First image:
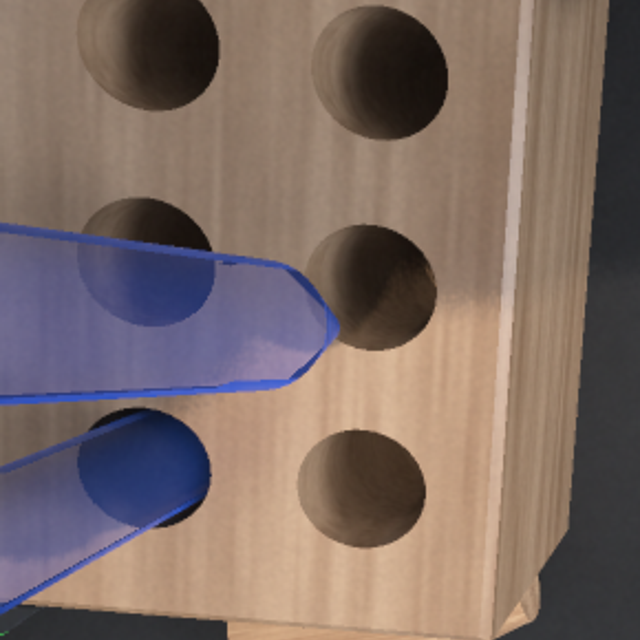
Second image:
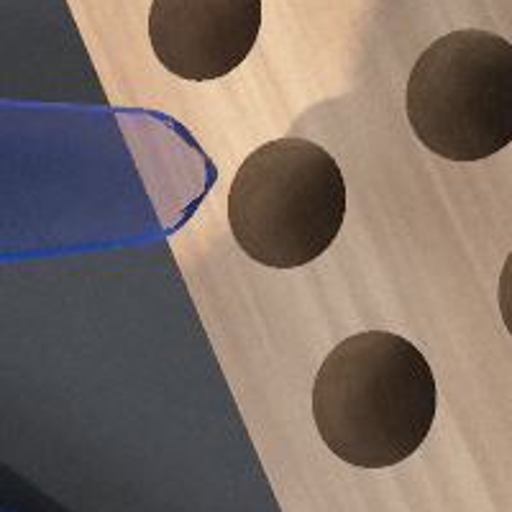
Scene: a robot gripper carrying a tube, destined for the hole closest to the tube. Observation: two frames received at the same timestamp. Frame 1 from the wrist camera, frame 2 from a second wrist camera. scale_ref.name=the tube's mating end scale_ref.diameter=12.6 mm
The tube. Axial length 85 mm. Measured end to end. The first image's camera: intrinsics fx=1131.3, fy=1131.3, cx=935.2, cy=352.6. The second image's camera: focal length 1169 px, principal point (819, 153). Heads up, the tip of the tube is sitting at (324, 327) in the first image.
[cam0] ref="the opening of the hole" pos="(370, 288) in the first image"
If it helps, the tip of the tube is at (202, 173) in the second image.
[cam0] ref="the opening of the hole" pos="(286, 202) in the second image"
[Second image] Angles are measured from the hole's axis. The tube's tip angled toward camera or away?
away
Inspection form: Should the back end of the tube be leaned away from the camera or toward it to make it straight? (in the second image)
The back end should be leaned 11° away from the camera.
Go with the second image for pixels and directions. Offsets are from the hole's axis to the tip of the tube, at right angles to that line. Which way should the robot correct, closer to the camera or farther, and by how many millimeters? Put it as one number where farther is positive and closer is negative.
-1.5 mm
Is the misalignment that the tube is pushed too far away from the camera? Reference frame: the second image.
Yes
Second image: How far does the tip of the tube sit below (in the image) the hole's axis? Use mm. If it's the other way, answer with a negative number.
-2.1
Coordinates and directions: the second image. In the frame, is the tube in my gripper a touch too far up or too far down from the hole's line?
up
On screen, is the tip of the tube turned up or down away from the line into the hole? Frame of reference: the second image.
up
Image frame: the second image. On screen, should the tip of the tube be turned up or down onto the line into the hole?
down
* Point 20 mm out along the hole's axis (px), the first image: (288, 315)
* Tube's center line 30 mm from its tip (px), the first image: (119, 319)
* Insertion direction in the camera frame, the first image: [-0.09, -0.19, 0.98]
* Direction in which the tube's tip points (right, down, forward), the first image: [0.00, 0.00, 1.00]
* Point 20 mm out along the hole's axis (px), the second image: (154, 190)
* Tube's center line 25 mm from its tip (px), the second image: (39, 178)
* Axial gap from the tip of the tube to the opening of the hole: 11.9 mm
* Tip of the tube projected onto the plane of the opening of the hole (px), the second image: (276, 182)
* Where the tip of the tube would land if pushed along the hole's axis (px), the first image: (370, 310)
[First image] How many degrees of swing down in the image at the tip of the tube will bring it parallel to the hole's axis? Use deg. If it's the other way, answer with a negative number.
-12
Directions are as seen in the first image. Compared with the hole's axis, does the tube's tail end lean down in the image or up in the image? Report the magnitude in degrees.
Up, 12°
